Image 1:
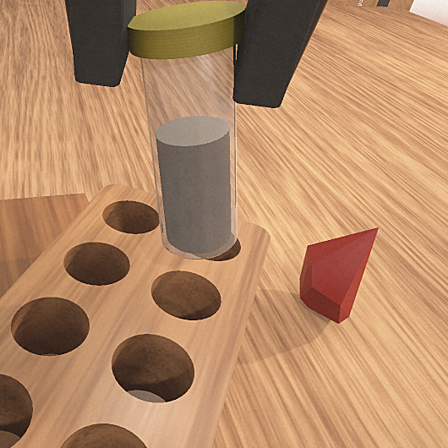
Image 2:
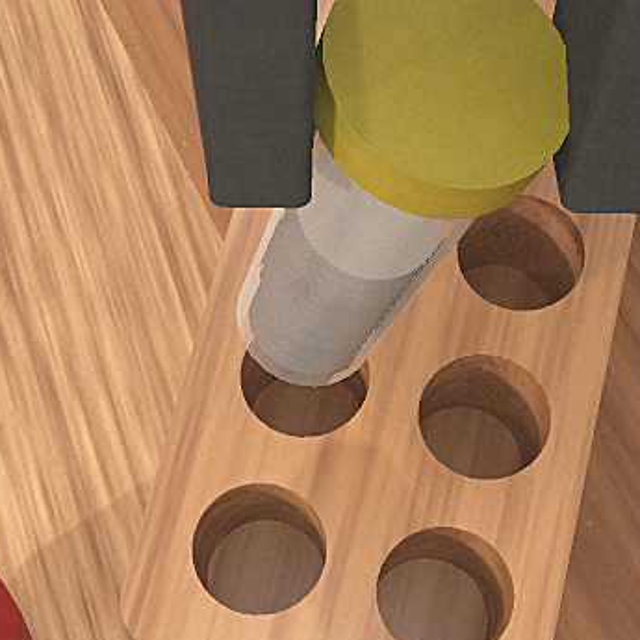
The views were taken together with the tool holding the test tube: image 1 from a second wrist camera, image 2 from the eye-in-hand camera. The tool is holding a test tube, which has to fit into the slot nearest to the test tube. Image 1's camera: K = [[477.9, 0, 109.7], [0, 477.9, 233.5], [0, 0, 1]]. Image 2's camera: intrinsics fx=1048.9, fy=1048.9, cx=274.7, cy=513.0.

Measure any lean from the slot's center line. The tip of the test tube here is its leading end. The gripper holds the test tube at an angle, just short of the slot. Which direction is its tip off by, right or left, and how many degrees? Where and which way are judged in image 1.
Right, 14 degrees
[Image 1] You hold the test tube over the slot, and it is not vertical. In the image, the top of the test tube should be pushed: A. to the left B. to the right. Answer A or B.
B
